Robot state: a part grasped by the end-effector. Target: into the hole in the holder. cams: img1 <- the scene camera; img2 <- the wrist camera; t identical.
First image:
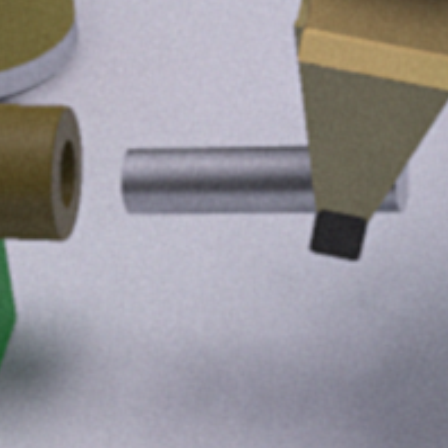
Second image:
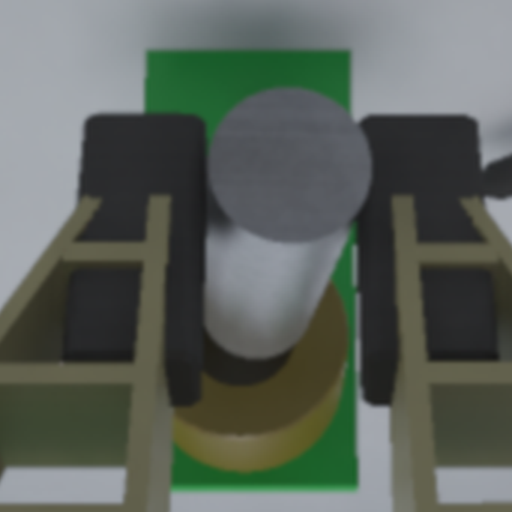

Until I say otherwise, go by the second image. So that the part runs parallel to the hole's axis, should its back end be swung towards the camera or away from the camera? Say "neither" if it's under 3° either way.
away

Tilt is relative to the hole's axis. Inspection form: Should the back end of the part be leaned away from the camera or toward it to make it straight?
The back end should be leaned 6° away from the camera.

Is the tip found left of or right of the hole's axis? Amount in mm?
right, 2 mm

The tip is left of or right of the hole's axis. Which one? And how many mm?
right, 2 mm

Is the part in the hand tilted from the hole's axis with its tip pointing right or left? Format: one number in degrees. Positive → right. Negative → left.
-3
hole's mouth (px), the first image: (67, 173)
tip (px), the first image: (131, 181)
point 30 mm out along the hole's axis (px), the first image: (228, 178)
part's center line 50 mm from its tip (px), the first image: (401, 178)
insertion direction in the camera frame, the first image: [-0.99, -0.03, 0.17]
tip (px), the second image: (256, 302)
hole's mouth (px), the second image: (241, 333)
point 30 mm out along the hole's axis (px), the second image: (233, 247)
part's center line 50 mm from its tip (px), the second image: (290, 165)
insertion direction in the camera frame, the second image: [-0.02, 0.34, 0.94]
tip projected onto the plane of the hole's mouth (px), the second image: (258, 334)
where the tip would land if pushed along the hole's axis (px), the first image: (65, 179)

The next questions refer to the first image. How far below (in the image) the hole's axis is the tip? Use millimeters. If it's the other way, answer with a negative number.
1
